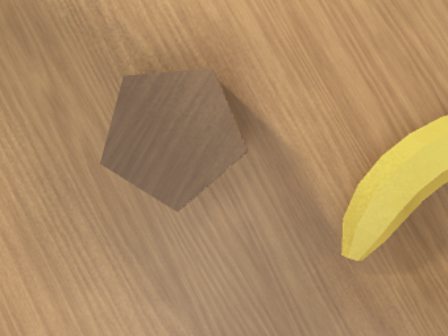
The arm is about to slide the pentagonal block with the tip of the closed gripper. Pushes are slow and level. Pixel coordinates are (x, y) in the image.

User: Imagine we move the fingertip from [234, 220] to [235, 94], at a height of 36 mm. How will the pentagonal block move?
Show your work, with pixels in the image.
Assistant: In the image, it goes mostly up.
The center of mass is at [178, 134].
The push's line passes right of the center of mass.
Pushing up, right of the center of mass, turns it counterclockwise.
Answer: It slides, and turns counterclockwise by about 40° (seen from above).
